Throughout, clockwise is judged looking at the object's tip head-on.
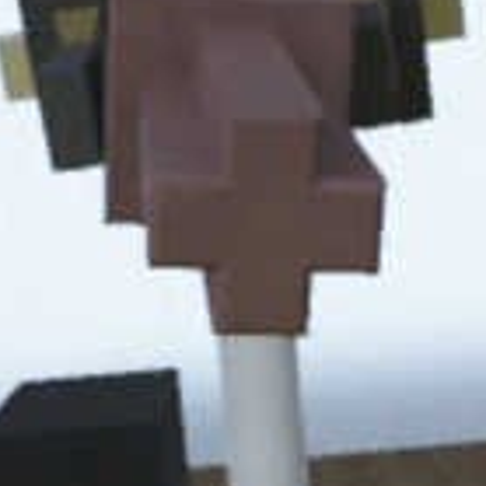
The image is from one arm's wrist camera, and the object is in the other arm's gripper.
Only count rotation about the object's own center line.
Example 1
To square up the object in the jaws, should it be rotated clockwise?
No
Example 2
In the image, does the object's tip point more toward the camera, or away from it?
Toward
